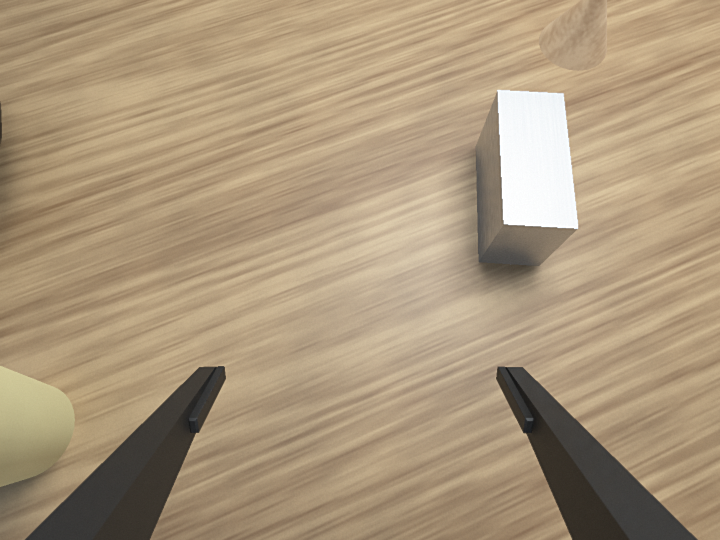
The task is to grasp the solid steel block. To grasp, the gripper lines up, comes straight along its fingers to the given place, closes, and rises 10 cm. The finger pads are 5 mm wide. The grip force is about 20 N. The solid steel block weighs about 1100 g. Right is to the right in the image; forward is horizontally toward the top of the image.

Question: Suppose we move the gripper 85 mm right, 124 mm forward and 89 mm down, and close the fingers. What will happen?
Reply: It's held firmly, and lifts cleanly.

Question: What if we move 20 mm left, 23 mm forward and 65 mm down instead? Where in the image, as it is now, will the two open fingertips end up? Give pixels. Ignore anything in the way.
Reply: (226, 339) and (404, 339)

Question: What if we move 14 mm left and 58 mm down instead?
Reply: (231, 391) and (423, 391)
